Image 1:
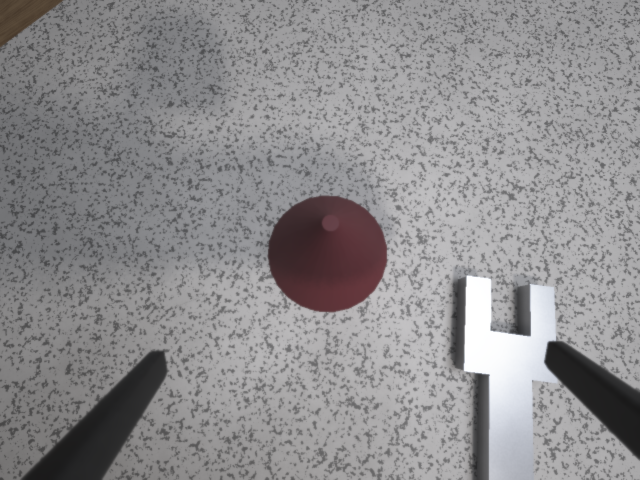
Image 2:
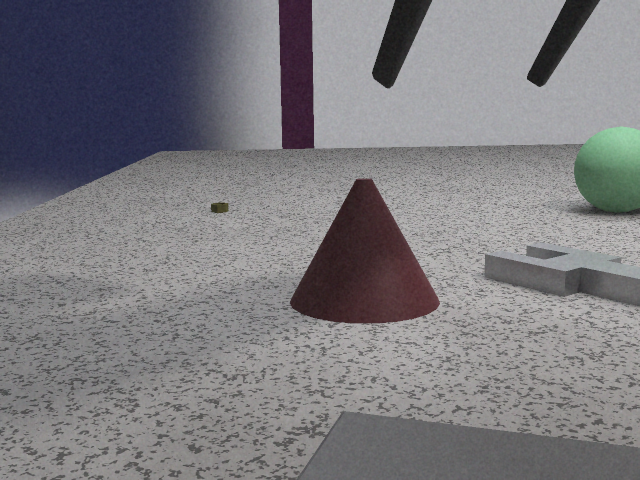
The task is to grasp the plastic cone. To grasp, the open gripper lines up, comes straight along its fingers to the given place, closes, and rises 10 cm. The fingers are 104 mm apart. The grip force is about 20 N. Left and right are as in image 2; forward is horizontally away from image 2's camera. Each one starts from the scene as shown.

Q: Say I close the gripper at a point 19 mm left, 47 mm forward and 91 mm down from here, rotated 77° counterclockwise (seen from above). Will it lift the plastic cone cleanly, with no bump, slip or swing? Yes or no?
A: No

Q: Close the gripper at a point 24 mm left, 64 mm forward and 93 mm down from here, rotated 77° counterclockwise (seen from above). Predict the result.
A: A finger catches its edge, and pushes it aside.

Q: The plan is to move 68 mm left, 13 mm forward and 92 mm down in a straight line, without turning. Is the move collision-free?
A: No.
